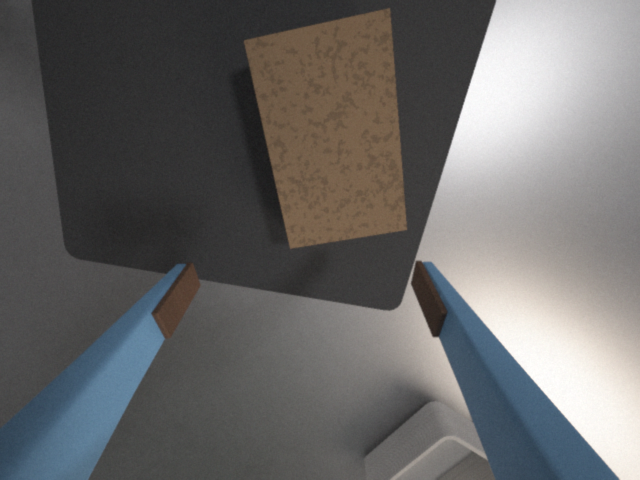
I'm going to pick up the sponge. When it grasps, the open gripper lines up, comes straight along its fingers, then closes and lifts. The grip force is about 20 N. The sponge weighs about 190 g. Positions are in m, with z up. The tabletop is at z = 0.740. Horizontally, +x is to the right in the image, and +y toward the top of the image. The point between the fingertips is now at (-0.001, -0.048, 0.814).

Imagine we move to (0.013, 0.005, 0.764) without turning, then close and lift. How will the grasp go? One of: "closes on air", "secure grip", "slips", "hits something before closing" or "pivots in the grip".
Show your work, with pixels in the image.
Open fingertips: (249, 150) and (419, 146)
Their height above the table: 0.024 m
Way in: clear.
The fingers overlap it by 0.009 m from their tips.
Width at the pads: 0.073 m
Once gripped, the pads press on it about 10° from head-on.
Weight: about 190 g
Center of mass: (332, 145)
The pads can hold that.
Answer: secure grip

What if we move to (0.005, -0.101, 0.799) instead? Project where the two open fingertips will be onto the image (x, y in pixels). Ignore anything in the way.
(234, 347) and (405, 346)

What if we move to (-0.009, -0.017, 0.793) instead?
(191, 197) and (388, 194)

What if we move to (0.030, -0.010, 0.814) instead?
(260, 188) and (502, 184)

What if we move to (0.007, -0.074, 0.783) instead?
(240, 290) and (404, 289)

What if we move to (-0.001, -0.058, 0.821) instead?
(192, 300) and (415, 299)

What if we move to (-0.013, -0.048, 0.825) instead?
(155, 285) and (391, 283)

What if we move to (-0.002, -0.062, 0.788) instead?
(220, 276) and (392, 275)
